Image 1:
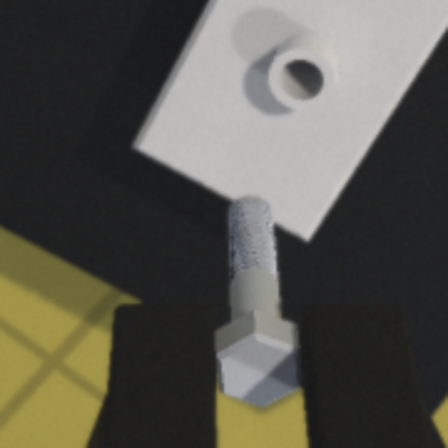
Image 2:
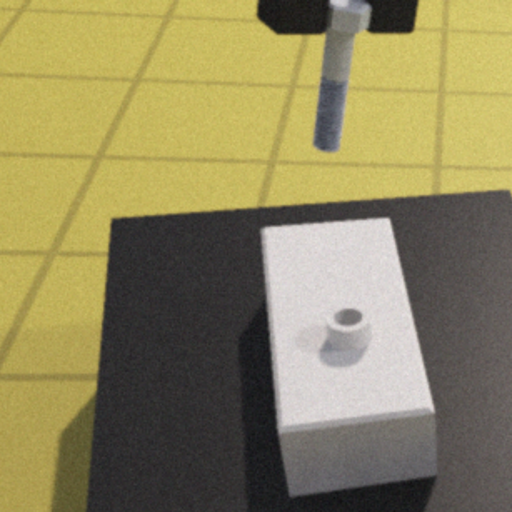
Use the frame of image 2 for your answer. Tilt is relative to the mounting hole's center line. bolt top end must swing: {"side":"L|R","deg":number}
{"side":"L","deg":12}

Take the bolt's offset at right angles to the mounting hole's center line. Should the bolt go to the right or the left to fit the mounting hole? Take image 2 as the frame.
It should go to the right.

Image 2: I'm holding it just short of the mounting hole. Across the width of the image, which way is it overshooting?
To the left.

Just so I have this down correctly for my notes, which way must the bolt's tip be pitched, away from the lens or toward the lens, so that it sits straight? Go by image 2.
Away

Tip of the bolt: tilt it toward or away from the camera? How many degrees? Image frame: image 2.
Away, 3°

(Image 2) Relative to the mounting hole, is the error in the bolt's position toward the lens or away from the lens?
Away from the lens

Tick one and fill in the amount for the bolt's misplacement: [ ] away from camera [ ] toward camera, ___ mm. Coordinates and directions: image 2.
Away from camera, 1.3 mm

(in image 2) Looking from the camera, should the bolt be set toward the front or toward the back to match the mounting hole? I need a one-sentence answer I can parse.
It should be set toward the front.
